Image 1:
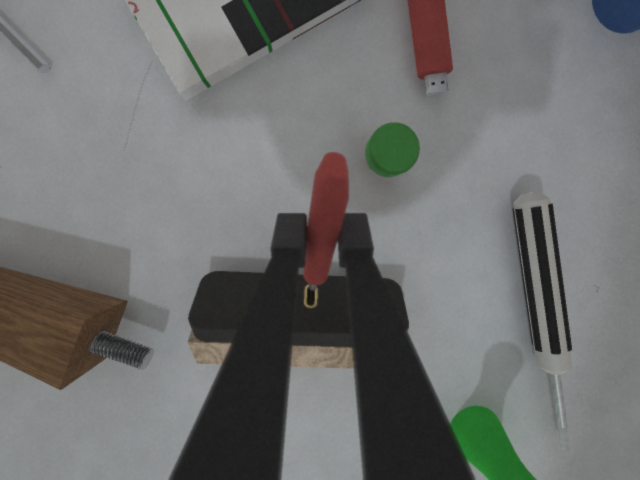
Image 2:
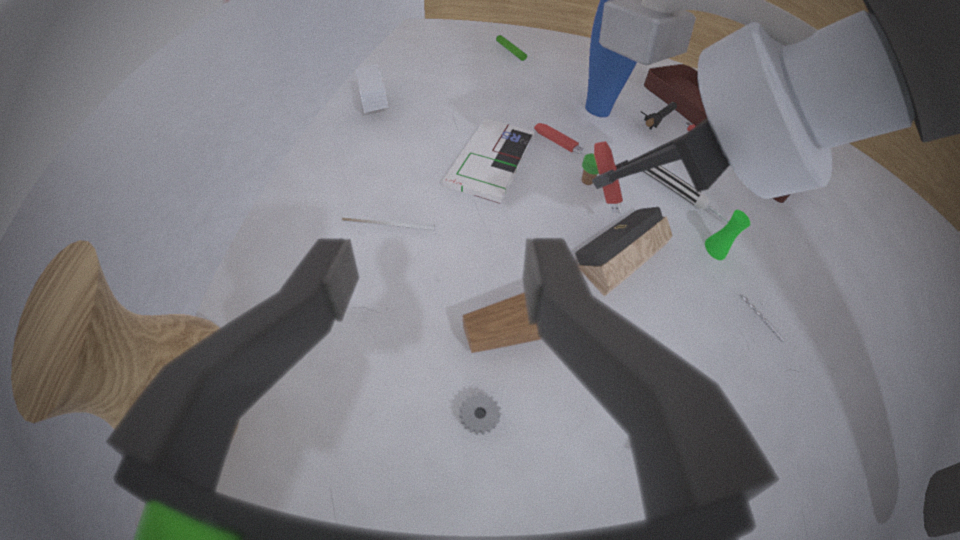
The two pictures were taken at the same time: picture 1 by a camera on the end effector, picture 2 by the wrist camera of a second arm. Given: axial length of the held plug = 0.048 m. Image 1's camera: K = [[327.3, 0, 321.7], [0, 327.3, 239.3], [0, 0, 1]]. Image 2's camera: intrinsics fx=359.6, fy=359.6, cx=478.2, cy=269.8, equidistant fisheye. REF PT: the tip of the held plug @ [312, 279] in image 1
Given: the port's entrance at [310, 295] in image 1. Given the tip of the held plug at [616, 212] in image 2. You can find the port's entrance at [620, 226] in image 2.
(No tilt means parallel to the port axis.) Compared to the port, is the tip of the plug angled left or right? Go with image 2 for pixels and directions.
Left.
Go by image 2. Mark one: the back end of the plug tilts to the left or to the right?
right
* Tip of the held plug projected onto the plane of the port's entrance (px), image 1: [310, 299]
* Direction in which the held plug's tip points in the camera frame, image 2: [0.31, 0.89, 0.34]
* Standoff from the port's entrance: 11 mm
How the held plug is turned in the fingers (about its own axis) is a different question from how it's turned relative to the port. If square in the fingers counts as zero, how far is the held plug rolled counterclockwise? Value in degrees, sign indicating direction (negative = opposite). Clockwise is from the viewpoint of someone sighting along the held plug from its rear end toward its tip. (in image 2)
5
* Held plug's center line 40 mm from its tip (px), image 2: [603, 154]
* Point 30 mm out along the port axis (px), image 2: [604, 186]
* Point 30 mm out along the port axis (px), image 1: [314, 233]
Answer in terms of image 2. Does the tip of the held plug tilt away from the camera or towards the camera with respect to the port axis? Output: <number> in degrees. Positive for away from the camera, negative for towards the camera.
3
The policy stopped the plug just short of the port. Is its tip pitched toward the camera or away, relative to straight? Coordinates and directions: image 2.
Its tip is pitched away from the camera.
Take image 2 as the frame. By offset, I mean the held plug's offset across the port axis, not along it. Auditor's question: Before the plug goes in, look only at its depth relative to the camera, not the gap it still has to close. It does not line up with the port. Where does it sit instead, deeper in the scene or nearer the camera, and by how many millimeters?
Nearer the camera, 1 mm
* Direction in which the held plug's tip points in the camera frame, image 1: [-0.13, 0.61, 0.78]
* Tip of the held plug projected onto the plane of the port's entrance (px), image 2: [622, 226]
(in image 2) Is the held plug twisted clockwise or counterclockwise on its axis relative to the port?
Counterclockwise
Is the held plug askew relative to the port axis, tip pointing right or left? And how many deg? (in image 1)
Left, 4°
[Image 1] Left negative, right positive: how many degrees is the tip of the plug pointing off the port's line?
-4°
